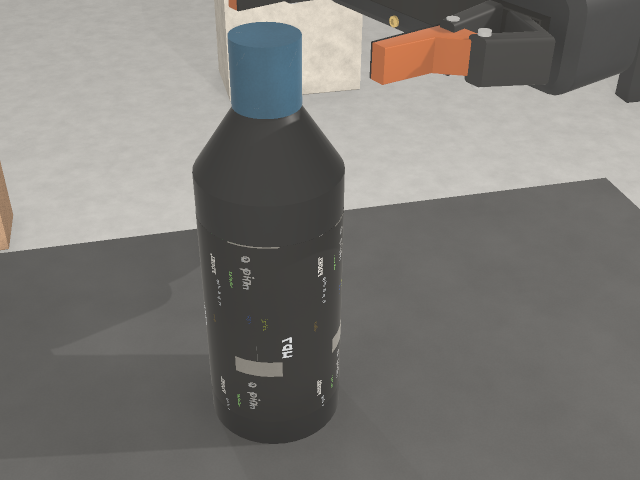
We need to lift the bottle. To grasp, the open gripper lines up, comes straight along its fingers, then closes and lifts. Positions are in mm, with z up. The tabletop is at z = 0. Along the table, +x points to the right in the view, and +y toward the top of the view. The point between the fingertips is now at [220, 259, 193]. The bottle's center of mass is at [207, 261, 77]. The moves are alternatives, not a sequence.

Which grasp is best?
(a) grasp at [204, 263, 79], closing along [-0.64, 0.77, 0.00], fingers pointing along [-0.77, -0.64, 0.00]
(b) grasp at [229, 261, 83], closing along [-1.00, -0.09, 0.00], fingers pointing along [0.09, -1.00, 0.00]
(a)

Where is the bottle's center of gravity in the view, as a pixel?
[272, 272]
